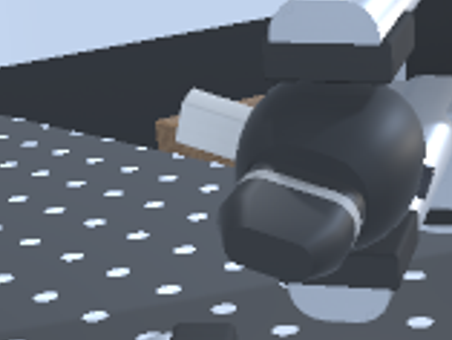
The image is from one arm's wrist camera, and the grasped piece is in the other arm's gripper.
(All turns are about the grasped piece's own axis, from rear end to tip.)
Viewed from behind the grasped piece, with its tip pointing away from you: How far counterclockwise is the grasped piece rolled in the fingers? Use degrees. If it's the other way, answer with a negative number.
+16.4
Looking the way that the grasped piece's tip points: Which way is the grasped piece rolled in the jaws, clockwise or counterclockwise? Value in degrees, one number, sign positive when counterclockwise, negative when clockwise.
+16.4
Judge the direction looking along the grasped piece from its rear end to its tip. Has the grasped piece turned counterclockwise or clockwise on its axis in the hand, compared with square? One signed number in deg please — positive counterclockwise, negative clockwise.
+16.4
